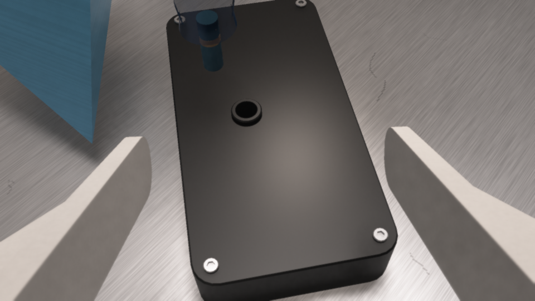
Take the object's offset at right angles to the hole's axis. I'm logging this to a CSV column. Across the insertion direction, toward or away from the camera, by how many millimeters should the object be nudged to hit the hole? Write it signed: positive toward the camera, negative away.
14.0
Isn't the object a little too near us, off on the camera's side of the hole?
No
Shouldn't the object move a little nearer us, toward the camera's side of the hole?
Yes
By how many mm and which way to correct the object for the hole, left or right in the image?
8.8 mm right
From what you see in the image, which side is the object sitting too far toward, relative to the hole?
The left
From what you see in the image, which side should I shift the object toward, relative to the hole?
The right
